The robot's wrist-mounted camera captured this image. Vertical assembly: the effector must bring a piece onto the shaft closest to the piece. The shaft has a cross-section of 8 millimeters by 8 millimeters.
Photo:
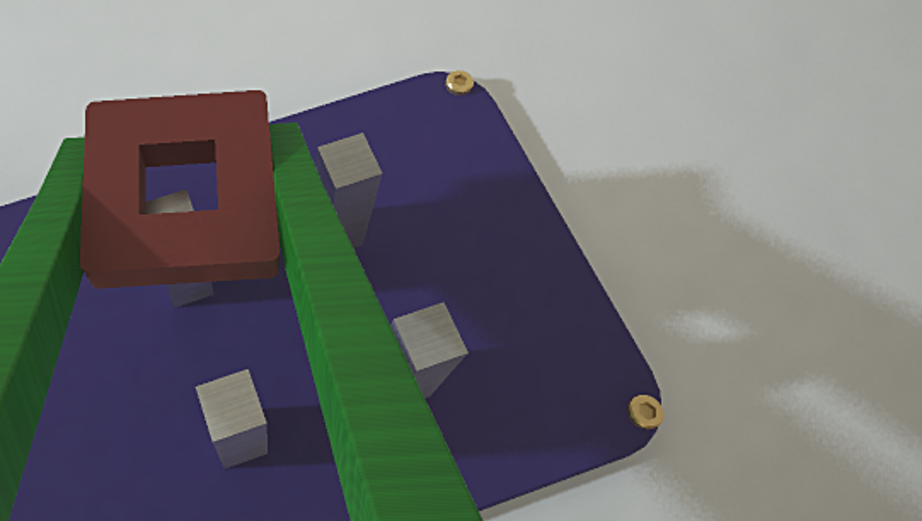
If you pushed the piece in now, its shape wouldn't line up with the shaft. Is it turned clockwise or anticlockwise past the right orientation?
It's turned clockwise past it.

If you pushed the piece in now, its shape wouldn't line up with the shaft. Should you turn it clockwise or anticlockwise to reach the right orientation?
Turn it anticlockwise.

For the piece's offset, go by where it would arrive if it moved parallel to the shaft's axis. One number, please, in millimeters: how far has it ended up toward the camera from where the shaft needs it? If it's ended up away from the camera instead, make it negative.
-1.3 mm

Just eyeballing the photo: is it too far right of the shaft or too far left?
It's too far right.
